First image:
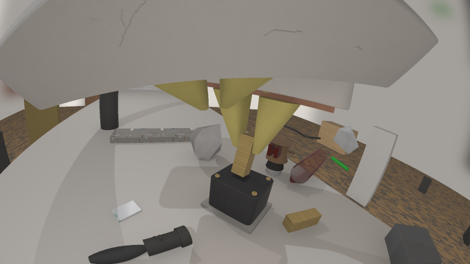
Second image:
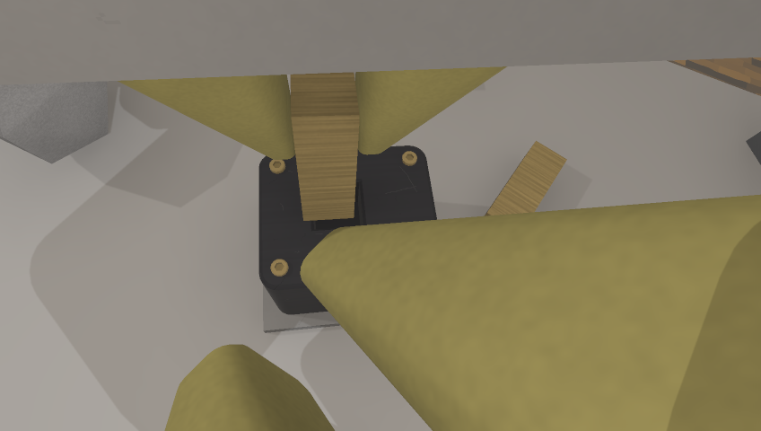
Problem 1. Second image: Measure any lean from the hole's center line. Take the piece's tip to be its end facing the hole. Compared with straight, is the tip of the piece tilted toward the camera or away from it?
The tip is tilted 9° toward the camera.
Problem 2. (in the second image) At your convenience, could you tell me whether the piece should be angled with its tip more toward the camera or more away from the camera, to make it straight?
Away
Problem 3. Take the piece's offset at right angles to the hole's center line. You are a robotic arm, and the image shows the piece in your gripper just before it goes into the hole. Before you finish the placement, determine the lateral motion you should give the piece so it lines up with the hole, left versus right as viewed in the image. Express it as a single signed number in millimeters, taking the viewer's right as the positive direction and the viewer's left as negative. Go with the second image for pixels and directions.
+3 mm
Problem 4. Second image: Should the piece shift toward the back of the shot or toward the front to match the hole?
Toward the front
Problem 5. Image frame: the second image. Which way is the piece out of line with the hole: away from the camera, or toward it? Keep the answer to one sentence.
It is out of line away from the camera.
